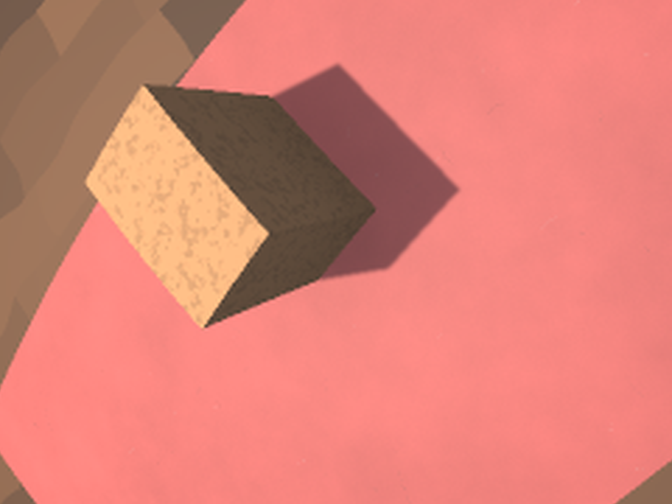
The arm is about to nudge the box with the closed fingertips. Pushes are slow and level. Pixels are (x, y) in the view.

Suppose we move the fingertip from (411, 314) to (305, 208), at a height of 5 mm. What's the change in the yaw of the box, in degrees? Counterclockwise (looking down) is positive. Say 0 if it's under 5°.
0
